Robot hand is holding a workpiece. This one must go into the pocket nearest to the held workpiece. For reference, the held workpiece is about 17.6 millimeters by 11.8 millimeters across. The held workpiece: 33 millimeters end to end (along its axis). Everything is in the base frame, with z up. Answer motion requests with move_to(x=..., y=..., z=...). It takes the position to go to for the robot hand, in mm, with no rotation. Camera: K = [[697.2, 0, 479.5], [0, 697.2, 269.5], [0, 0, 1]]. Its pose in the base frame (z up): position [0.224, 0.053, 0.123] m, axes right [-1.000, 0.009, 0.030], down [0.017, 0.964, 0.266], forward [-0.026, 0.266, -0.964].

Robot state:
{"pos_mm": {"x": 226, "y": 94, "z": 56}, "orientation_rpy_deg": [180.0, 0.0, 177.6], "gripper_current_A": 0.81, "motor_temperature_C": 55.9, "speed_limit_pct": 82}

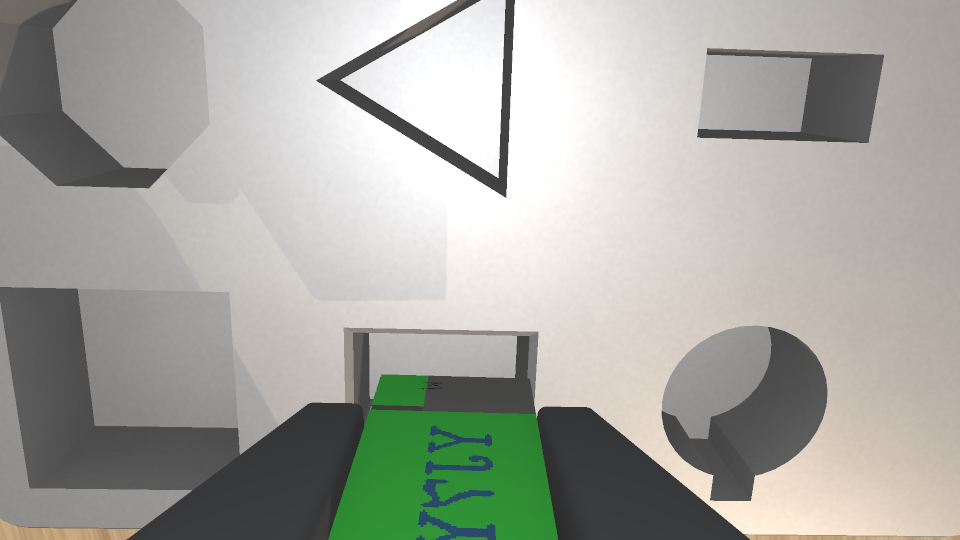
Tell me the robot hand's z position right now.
56

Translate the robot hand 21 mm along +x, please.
move_to(x=247, y=94, z=56)

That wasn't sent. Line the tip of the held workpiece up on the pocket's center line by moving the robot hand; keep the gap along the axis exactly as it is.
move_to(x=228, y=97, z=56)
